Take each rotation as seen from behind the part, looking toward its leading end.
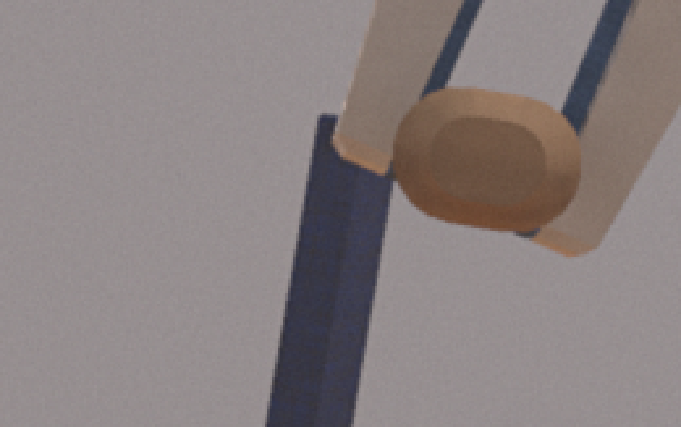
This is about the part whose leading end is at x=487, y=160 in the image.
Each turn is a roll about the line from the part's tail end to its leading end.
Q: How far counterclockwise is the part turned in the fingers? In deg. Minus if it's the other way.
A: -15
